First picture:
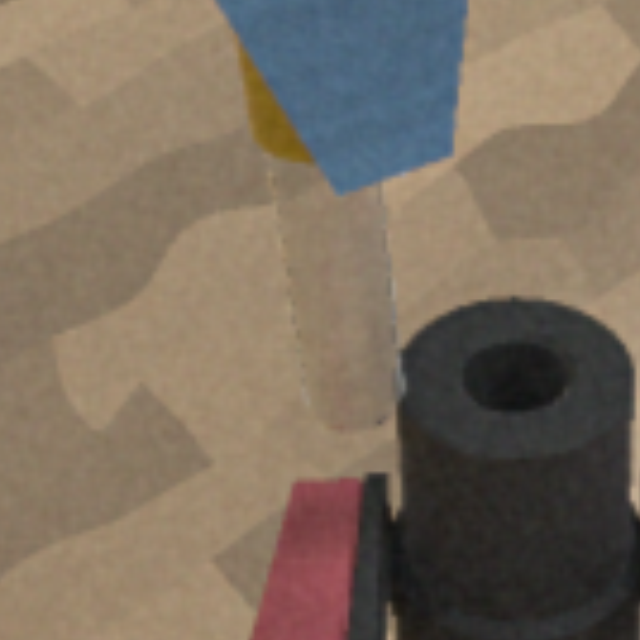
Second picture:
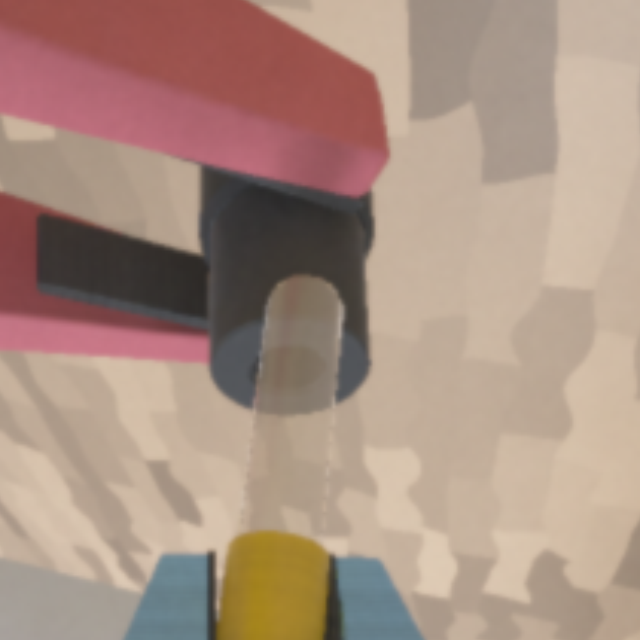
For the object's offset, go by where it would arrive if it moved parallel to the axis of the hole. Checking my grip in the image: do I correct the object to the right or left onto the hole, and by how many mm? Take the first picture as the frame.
Right, 13.6 mm

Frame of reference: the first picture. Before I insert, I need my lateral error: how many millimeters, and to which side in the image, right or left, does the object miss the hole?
13.6 mm, left

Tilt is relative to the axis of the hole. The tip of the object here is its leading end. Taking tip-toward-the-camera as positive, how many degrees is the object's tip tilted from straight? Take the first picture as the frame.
-8 degrees

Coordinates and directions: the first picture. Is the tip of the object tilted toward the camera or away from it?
away

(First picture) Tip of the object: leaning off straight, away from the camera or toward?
Away

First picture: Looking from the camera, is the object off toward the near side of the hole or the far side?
Near side

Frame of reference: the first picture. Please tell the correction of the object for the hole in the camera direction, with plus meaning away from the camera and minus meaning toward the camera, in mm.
+3.7 mm
